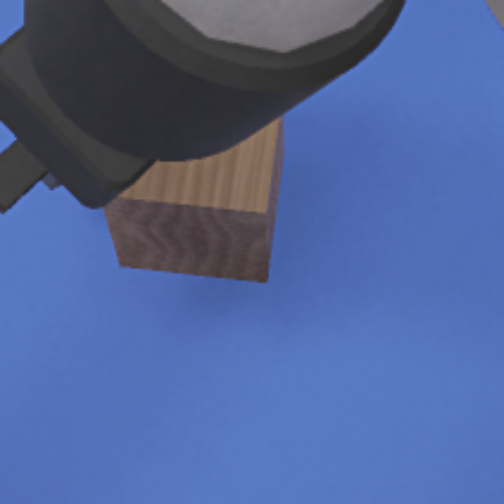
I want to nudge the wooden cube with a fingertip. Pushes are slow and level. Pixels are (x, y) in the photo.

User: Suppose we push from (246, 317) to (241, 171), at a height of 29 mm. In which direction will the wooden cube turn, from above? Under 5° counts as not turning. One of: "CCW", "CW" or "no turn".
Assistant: CCW

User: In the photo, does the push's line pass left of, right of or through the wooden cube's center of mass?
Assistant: Right of it

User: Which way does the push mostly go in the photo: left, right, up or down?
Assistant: up
